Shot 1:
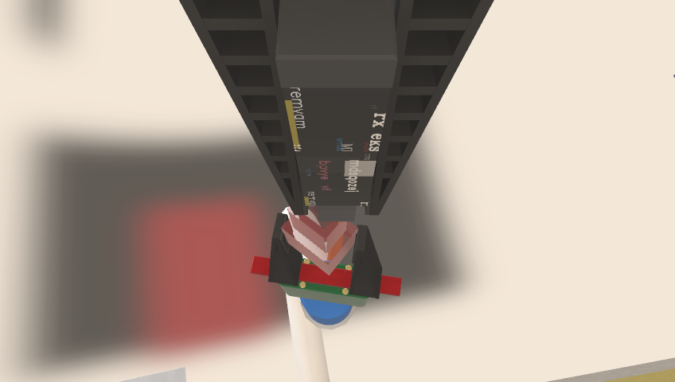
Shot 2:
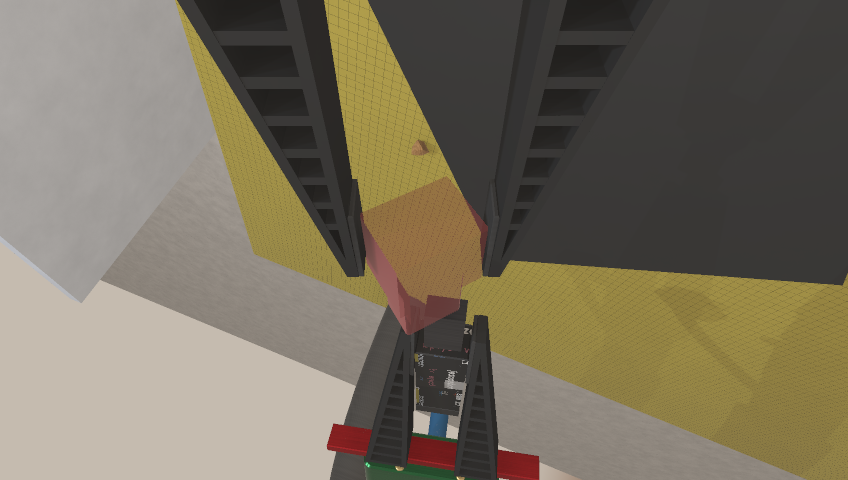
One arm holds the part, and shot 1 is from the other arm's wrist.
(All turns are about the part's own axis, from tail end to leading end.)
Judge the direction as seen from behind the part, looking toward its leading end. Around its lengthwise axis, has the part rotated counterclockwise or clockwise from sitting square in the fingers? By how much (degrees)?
30° counterclockwise
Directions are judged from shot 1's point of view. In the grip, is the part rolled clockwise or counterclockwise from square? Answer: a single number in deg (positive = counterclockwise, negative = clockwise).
-30
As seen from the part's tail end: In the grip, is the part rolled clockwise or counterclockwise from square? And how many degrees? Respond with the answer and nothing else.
30° counterclockwise
